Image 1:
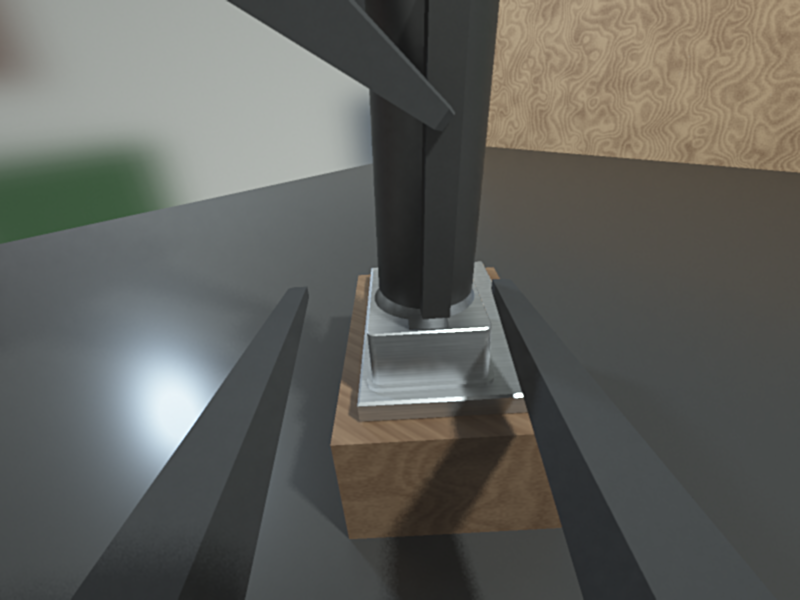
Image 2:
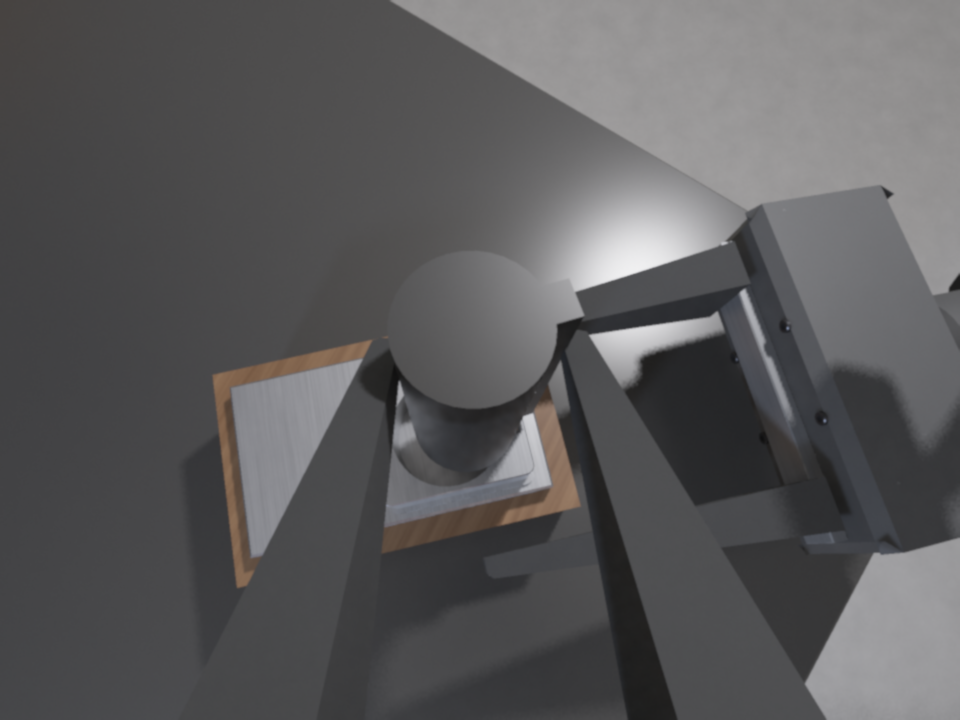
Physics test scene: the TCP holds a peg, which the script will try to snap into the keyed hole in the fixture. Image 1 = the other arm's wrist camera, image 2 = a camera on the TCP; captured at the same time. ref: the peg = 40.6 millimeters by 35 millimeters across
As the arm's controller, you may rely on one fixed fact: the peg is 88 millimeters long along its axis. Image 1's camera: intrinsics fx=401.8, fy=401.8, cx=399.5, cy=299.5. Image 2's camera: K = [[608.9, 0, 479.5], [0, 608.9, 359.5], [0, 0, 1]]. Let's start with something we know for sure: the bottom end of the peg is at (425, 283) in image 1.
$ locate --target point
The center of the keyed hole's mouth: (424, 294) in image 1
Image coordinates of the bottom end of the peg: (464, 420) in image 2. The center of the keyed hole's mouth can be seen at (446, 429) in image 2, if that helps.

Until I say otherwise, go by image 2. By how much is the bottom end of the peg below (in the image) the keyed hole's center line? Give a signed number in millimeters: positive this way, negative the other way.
-1.7

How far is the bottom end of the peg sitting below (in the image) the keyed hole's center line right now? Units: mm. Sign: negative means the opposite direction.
-1.7

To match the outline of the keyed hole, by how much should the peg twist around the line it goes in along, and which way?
Clockwise, 5°.

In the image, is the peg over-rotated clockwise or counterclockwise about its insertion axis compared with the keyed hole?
counterclockwise

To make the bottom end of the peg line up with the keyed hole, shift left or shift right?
Left

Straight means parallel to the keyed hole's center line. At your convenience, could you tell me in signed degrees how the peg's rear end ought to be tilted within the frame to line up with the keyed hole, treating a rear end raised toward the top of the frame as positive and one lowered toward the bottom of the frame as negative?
-3°

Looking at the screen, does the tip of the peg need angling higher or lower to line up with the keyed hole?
Higher
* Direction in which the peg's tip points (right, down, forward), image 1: [0.01, 0.84, 0.54]
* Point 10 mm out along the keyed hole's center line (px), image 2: (444, 424)
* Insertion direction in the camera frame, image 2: [0.01, 0.26, 0.96]
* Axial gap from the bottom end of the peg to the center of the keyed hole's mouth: 8.2 mm
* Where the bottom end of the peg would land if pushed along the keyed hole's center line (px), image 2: (465, 424)
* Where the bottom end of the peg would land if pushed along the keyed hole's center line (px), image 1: (425, 302)
